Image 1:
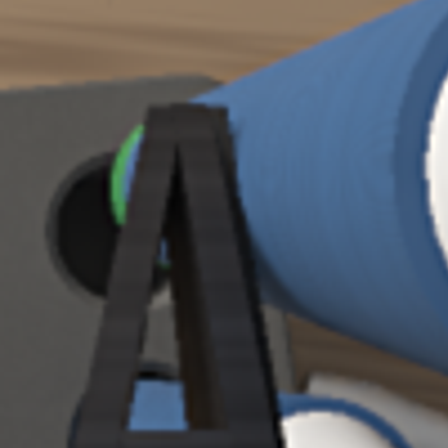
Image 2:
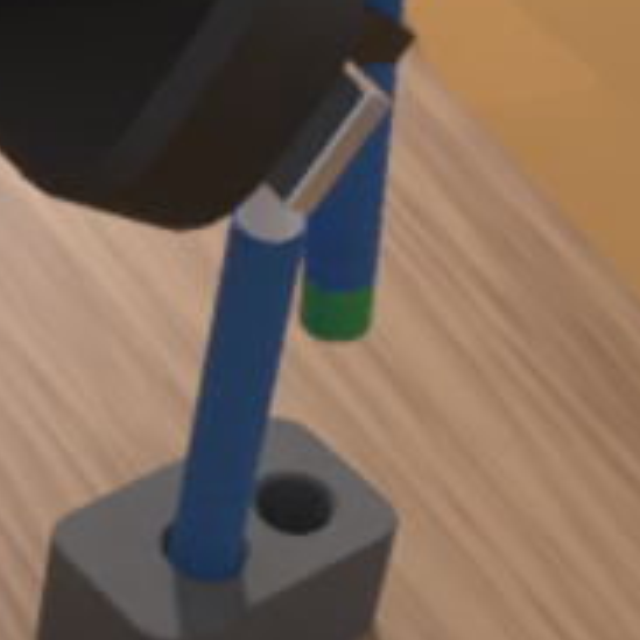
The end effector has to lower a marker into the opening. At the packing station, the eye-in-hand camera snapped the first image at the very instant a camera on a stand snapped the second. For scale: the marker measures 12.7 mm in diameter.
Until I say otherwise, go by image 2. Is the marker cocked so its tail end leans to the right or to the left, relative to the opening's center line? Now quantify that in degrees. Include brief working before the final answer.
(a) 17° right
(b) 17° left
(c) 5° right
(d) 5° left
Leading end at (334, 322)
30 mm back along its center line: (346, 193)
If it were straight, that would be at (363, 192)
The difference has a component of 16.1 px to the left
At about 6.04 px/mm, that's 16.1 / 6.04 = 2.7 mm
Its tail end leans asin(2.7 / 30) = 5° that way, so its leading end points to the right
Answer: d

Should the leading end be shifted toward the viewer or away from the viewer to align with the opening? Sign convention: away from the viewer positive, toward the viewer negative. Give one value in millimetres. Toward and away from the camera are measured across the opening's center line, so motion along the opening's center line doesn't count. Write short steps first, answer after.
Leading end at (334, 322), opening at (294, 503)
Gap along the axis ≈ 45.0 mm
Pushed straight in, it lands at (295, 502)
Its miss has a component of 0.9 px away from the viewer
Scale that way ≈ 3.84 px/mm
Offset = 0.9 / 3.84 = 0.2 mm
Answer: -0.2

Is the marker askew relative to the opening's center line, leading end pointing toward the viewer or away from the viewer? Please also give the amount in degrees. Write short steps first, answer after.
Leading end at (334, 322)
30 mm back along its center line: (346, 193)
If it were straight, that would be at (363, 192)
The difference has a component of 3.8 px toward the viewer
At about 3.78 px/mm, that's 3.8 / 3.78 = 1.0 mm
Its tail end leans asin(1.0 / 30) = 2° that way, so its leading end points away from the viewer
Answer: 2° away
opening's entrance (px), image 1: (125, 231)
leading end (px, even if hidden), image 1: (191, 189)
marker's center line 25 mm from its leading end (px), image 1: (234, 188)
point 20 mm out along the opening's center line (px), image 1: (150, 217)
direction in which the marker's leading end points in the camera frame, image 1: [0.04, 0.18, 0.98]
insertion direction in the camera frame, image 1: [0.00, 0.26, 0.96]
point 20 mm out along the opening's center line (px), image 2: (311, 425)
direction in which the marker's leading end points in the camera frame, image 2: [0.04, 0.74, 0.67]
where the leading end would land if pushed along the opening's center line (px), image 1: (125, 228)
